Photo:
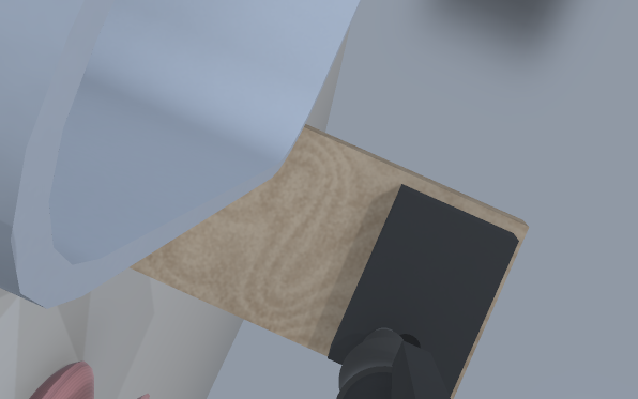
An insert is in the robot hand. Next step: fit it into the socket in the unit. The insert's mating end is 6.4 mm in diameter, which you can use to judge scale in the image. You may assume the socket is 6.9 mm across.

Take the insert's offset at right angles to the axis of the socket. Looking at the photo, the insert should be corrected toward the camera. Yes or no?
No
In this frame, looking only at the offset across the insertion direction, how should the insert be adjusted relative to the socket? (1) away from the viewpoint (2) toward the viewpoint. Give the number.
1
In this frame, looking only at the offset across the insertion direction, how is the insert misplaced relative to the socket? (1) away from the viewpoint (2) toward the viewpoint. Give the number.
2
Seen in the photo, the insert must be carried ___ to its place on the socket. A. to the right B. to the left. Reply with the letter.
A
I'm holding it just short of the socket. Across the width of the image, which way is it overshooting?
To the left.
